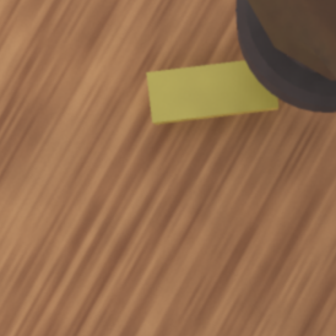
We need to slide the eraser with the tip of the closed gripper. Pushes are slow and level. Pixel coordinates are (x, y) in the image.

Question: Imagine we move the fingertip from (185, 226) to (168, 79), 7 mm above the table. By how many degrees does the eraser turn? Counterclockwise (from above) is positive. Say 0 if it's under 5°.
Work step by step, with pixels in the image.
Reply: In the image, it goes mostly up.
The center of mass is at (213, 91).
The push's line passes left of the center of mass.
Pushing up, left of the center of mass, turns it clockwise.
Answer: -43
